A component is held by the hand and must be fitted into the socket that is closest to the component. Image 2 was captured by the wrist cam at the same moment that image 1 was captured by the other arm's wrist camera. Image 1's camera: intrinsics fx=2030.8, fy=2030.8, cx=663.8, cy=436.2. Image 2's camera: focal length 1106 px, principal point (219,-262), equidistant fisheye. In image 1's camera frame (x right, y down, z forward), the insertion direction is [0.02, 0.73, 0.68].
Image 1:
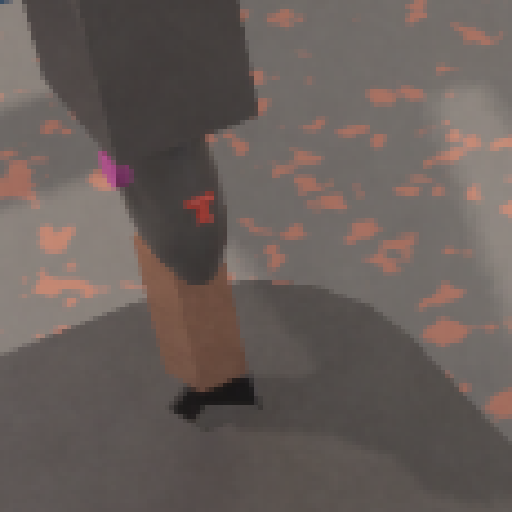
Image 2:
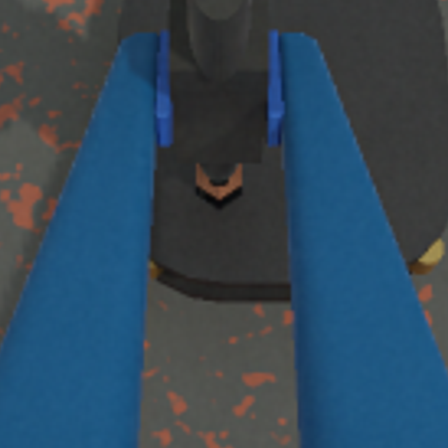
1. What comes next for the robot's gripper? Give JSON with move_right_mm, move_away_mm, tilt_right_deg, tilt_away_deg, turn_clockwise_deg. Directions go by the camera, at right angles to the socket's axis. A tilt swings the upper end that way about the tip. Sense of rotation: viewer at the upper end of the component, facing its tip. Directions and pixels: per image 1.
{"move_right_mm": 0.0, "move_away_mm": 0.0, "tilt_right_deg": 0, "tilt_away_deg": 0, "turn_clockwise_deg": 0}
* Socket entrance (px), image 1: (217,398)
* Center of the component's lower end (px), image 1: (209,364)
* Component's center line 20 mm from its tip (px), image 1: (163,160)
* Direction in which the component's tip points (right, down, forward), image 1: [0.02, 0.73, 0.68]
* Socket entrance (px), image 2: (219,185)
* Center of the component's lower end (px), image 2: (219,178)
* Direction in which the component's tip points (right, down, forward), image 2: [0.00, 0.67, 0.74]
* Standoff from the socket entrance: 3.7 mm
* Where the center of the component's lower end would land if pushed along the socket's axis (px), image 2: (219,185)
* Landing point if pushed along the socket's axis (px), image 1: (217,398)
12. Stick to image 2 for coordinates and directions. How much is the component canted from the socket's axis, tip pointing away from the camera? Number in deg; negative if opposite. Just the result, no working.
0
